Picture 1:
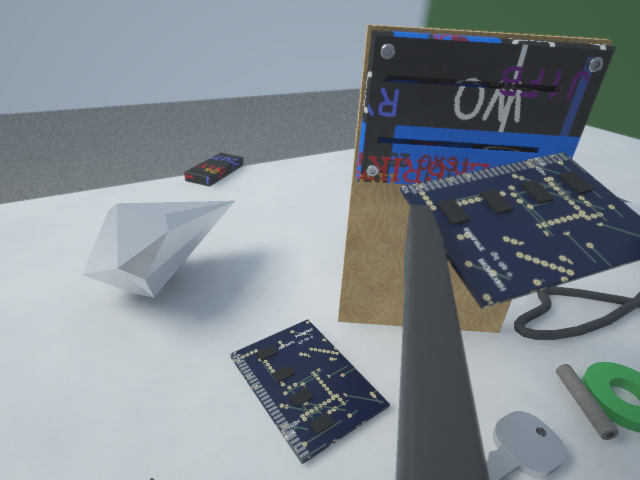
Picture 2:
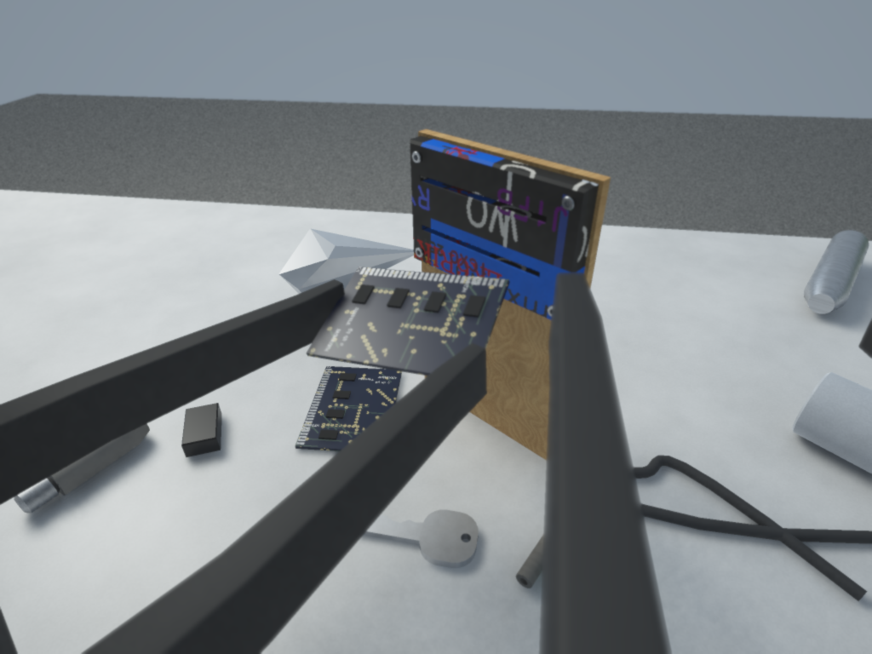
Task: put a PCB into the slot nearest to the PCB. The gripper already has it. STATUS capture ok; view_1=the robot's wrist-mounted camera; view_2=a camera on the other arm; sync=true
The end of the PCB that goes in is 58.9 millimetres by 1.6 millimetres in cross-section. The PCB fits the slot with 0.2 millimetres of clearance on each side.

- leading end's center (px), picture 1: x=485, y=170
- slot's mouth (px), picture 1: x=458, y=145
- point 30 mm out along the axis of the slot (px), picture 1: x=483, y=176
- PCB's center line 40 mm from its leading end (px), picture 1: x=577, y=267
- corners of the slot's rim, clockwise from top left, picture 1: x=380, y=137, x=539, y=147, x=537, y=153, x=379, y=142
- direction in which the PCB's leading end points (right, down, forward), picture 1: [-0.32, -0.71, 0.62]
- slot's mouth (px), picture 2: x=475, y=249
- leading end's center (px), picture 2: x=430, y=273
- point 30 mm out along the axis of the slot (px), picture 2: x=422, y=278
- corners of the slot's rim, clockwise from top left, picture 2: x=422, y=225, x=538, y=272, x=537, y=277, x=422, y=230
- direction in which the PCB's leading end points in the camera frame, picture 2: [0.34, -0.74, 0.58]
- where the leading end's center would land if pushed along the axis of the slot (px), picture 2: x=478, y=247
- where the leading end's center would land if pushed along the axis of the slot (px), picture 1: x=462, y=142
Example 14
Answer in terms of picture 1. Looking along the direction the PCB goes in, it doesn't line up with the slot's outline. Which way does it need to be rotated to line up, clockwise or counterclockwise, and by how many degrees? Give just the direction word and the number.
clockwise 4
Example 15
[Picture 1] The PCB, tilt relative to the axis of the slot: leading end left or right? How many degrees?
left, 21°
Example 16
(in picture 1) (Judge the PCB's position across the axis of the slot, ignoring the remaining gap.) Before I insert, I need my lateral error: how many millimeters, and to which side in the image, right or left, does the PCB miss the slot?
1.3 mm, right
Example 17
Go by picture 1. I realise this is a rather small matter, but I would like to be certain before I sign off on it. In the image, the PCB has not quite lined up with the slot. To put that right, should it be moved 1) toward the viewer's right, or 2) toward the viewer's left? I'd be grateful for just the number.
2
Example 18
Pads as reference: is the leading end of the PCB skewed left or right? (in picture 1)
left
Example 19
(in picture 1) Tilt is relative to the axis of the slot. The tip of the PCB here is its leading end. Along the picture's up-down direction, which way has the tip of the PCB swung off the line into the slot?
Upward
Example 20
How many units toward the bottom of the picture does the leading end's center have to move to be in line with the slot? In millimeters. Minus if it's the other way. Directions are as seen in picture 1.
1.0
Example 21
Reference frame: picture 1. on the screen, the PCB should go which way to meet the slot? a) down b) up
a
